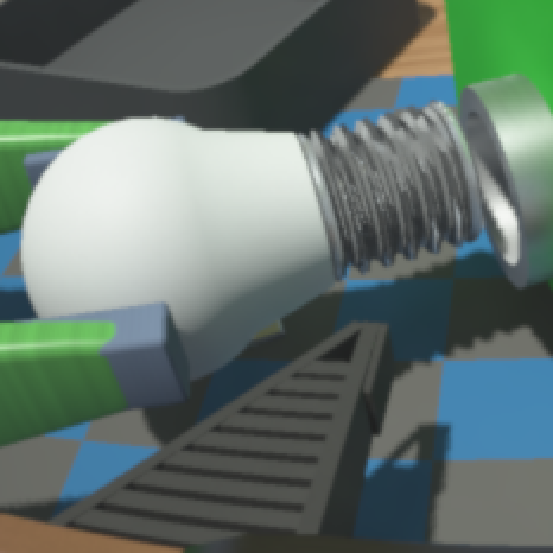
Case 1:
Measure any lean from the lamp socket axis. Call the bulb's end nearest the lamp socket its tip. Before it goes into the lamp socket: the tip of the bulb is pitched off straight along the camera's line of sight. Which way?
Away from the lens

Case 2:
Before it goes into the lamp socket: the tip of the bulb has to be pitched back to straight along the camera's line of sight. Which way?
Toward the lens

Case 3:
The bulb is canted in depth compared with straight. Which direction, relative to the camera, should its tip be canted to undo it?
Toward the camera

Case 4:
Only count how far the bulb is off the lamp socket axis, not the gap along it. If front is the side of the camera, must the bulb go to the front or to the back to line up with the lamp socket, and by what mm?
To the front, 5.5 mm.

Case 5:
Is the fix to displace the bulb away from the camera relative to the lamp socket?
No

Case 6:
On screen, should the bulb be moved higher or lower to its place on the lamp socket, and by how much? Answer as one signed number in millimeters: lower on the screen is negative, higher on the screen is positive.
-4.3 mm

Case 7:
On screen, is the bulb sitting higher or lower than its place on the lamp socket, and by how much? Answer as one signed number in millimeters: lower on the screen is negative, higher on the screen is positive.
+4.3 mm

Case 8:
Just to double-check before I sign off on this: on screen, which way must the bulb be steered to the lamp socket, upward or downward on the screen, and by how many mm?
Downward, 4.3 mm
